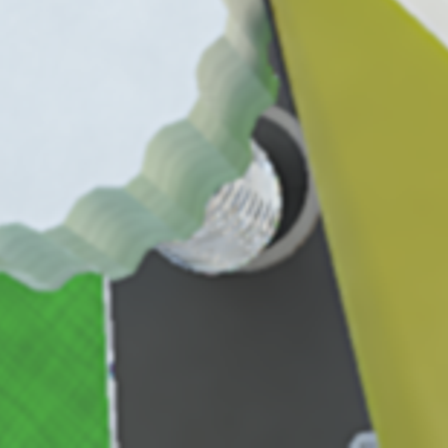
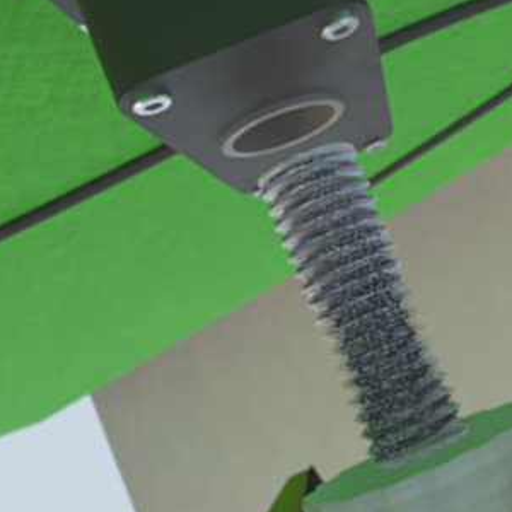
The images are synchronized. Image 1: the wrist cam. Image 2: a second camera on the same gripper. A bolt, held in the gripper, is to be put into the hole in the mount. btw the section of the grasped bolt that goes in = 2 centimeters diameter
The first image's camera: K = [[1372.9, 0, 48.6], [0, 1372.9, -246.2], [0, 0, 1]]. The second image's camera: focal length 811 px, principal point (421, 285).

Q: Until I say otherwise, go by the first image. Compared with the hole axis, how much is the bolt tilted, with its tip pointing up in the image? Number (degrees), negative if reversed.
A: 0.0
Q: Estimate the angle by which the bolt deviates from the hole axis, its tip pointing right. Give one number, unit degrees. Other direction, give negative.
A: 0.3
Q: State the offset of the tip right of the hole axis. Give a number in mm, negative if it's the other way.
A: -1.6
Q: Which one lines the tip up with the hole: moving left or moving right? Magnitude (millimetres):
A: Right, 1.6 mm
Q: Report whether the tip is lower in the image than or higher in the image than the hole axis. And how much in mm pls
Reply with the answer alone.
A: Lower, 5.4 mm
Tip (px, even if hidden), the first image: (214, 203)
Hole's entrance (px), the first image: (238, 181)
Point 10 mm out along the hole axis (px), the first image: (220, 162)
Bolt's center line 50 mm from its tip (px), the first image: (92, 86)
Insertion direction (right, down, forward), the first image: [0.37, 0.52, 0.77]
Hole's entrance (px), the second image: (284, 129)
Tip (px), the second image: (305, 163)
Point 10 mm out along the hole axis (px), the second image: (303, 176)
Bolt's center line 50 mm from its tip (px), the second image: (406, 410)
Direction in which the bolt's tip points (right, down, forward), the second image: [-0.38, -0.92, 0.05]
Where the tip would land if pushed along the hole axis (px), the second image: (287, 119)
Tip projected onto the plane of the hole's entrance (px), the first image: (231, 219)
